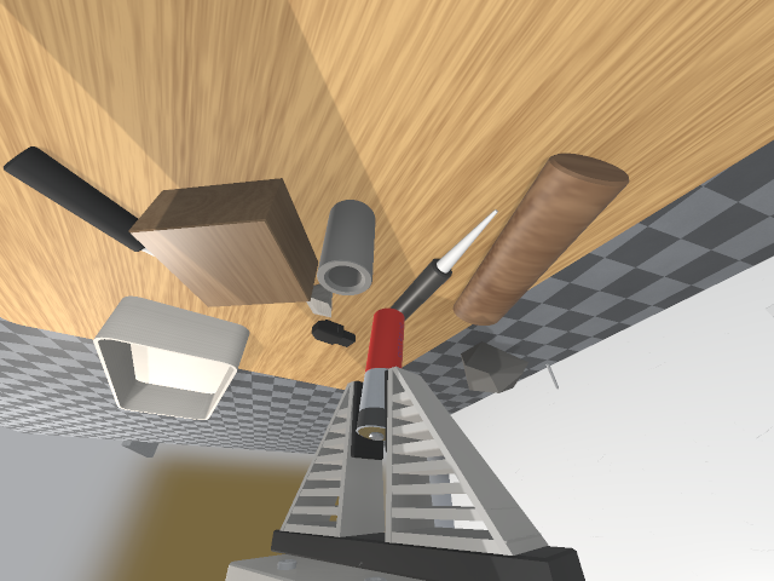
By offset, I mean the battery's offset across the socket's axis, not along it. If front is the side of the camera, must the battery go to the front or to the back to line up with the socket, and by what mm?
To the front, 13.9 mm.
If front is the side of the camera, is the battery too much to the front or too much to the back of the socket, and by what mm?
Too much to the back, 13.9 mm.
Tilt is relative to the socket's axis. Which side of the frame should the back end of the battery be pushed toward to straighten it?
Right
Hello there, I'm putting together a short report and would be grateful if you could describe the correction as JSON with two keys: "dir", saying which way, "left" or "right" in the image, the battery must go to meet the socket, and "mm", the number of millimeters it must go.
{"dir": "left", "mm": 20.8}
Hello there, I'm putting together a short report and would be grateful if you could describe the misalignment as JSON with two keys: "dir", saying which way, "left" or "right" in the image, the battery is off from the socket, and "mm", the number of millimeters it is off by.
{"dir": "right", "mm": 20.8}
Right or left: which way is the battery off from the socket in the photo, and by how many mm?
Right, 20.8 mm
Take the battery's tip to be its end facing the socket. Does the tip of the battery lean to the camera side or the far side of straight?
It leans to the far side, by 5°.
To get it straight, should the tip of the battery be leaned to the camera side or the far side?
Lean it 5° to the camera side.
